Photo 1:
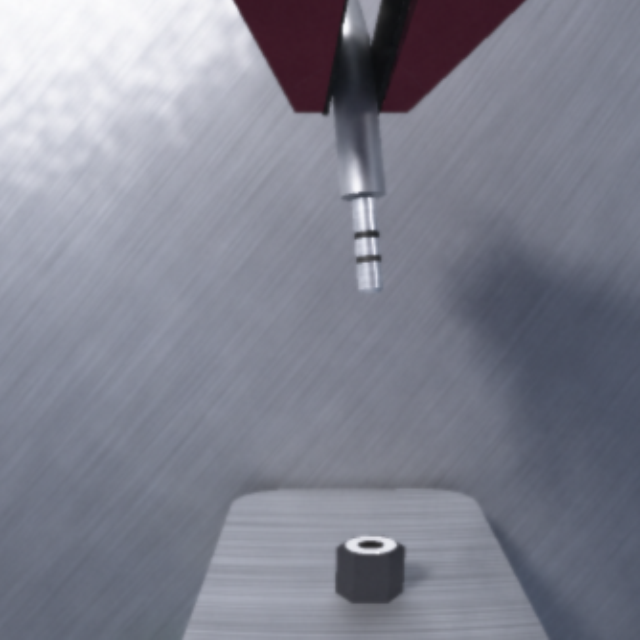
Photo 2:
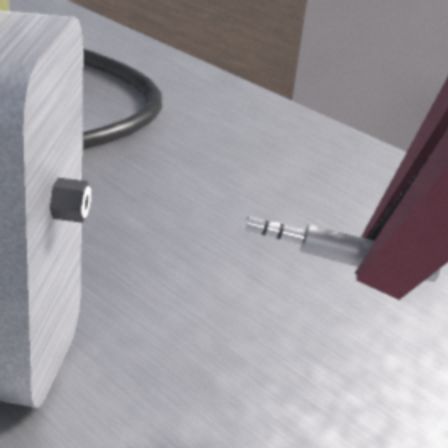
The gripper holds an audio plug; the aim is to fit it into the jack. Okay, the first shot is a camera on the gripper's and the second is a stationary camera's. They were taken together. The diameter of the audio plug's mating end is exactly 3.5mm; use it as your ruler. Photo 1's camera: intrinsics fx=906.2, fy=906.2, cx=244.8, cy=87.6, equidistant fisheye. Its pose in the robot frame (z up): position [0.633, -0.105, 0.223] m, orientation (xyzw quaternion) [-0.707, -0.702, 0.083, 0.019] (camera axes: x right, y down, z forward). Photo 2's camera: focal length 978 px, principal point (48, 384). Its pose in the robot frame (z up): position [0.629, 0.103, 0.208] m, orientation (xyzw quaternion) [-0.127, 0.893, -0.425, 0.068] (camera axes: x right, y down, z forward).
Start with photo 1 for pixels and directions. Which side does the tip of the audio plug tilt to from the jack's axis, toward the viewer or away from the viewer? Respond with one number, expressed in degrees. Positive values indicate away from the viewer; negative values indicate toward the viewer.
-10.1

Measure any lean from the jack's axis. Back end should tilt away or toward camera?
toward

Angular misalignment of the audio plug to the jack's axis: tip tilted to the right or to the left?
right

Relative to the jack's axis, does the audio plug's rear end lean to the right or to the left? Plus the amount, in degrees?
left, 4.5°
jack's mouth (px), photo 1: (370, 544)
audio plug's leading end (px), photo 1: (371, 292)
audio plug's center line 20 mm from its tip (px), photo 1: (359, 155)
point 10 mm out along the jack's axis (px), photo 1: (372, 481)
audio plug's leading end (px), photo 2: (245, 222)
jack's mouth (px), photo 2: (86, 202)
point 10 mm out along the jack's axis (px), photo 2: (127, 207)
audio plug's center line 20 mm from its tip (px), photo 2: (330, 244)
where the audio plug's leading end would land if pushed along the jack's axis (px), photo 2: (86, 202)
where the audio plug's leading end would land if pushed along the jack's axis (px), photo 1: (367, 544)
